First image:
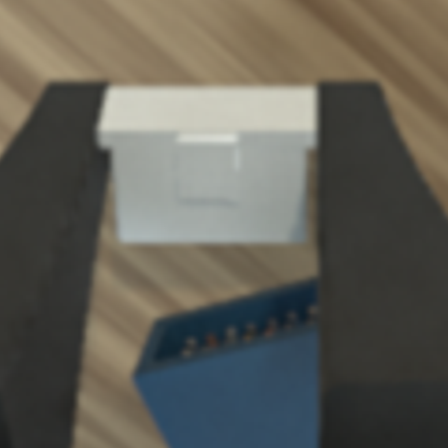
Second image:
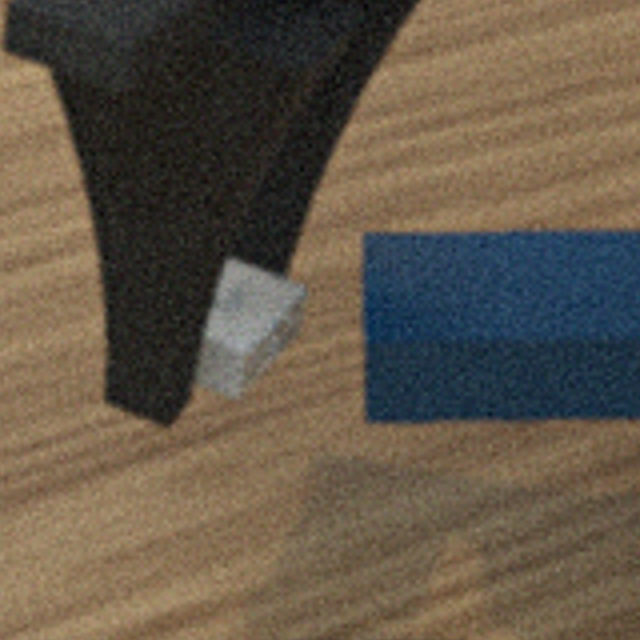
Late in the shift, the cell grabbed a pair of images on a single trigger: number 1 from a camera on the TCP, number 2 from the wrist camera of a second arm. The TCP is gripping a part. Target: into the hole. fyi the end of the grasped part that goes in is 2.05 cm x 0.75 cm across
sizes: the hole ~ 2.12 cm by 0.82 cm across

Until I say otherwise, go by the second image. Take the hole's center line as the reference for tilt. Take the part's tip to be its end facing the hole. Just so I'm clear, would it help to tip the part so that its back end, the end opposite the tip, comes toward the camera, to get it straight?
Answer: Yes
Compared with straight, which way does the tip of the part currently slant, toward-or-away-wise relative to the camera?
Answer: Toward the camera
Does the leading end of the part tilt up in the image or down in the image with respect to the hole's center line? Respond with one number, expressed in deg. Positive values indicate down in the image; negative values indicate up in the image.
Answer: 21
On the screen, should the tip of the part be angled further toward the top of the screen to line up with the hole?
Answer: Yes
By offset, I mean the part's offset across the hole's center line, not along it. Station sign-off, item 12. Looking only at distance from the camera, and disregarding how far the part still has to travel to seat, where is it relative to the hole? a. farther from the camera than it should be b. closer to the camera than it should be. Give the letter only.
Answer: a
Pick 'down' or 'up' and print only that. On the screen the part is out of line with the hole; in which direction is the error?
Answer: down
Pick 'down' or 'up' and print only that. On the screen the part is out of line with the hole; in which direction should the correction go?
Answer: up
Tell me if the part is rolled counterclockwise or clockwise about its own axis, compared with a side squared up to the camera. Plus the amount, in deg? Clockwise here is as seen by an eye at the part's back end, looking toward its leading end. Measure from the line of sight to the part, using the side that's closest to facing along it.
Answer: 32° clockwise
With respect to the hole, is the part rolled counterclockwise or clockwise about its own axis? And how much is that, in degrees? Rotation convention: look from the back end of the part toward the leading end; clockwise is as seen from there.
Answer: 5° counterclockwise
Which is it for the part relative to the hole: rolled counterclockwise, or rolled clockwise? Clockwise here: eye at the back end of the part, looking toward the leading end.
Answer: counterclockwise
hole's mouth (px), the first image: (243, 321)
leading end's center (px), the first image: (214, 222)
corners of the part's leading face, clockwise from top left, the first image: (125, 200), (308, 201), (308, 244), (118, 243)
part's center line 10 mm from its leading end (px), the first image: (211, 148)
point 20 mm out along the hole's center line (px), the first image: (171, 167)
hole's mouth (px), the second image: (363, 326)
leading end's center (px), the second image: (275, 343)
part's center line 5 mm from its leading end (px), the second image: (239, 330)
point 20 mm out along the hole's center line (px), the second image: (204, 329)
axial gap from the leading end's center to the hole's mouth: 11 mm
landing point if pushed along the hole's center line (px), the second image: (363, 342)
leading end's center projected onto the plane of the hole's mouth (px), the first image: (253, 306)
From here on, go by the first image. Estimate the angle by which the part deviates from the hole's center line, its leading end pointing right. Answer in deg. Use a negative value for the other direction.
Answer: -17
